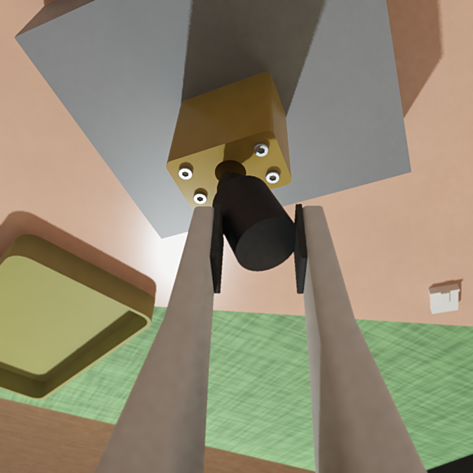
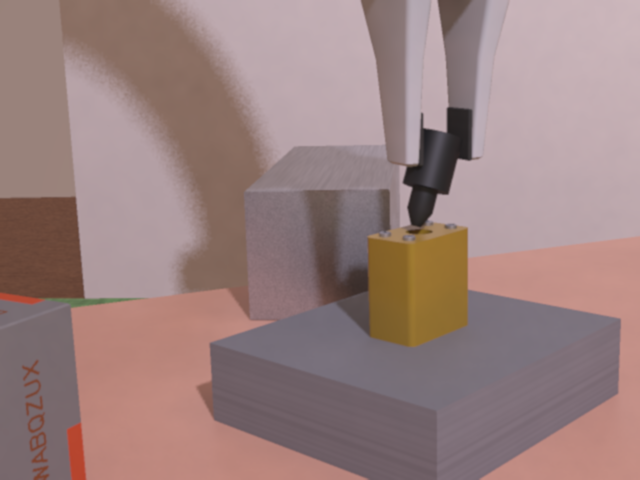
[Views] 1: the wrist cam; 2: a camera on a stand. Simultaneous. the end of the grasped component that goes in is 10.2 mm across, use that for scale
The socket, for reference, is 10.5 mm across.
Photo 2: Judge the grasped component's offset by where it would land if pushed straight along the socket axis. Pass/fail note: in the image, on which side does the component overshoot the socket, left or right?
Left
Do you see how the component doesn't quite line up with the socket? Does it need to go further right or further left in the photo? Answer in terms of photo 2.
It needs to go further right.
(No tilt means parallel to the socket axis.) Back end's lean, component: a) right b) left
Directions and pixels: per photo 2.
a
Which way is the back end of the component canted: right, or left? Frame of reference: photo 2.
It's canted right.
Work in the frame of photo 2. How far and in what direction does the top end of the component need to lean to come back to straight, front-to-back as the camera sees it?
16° toward the camera
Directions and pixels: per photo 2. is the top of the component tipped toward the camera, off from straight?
no
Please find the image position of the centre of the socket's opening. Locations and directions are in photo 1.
[230, 173]
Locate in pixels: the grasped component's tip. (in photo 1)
[226, 177]
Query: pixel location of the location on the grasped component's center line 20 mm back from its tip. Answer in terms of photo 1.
[247, 211]
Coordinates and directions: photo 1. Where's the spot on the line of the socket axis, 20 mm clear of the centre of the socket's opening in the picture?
[227, 213]
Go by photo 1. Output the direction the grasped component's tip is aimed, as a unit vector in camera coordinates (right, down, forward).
[-0.33, -0.60, 0.73]
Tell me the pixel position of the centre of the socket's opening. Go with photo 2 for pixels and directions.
[419, 231]
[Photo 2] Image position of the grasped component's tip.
[415, 226]
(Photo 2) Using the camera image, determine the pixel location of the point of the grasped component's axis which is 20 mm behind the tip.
[428, 175]
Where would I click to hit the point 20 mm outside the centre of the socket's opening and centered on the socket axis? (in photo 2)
[418, 180]
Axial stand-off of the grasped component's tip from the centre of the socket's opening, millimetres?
2 mm
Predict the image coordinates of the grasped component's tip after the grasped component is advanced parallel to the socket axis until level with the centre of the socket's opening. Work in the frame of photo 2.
[415, 232]
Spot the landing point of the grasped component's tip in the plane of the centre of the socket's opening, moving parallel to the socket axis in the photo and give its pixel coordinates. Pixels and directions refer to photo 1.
[226, 172]
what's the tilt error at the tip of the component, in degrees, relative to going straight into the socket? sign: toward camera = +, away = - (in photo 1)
-7°
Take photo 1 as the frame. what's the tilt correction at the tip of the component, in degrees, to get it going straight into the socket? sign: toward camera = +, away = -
+7°
